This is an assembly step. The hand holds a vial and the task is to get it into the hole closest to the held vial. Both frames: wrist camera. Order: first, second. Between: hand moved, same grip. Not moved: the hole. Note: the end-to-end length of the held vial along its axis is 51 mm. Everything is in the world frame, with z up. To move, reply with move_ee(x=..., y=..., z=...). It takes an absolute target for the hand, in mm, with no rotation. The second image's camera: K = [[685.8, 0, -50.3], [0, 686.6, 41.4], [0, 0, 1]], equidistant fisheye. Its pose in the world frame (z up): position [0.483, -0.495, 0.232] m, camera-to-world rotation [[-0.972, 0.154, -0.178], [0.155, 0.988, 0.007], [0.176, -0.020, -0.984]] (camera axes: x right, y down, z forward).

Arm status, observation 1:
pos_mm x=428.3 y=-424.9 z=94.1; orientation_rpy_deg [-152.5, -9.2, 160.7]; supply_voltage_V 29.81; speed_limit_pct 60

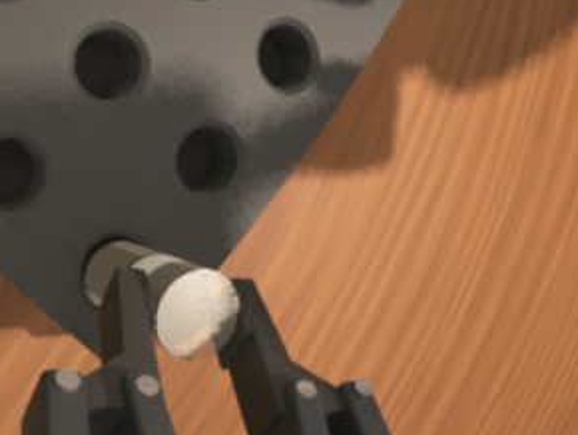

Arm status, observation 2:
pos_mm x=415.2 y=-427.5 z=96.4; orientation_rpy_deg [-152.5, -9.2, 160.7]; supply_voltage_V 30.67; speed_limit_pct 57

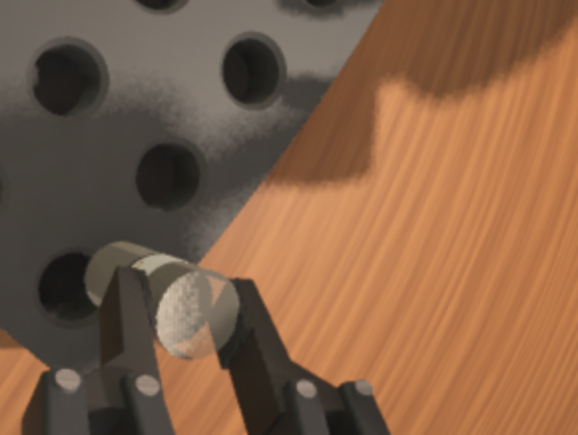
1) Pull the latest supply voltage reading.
30.67 V
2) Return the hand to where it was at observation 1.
move_ee(x=428.3, y=-424.9, z=94.1)
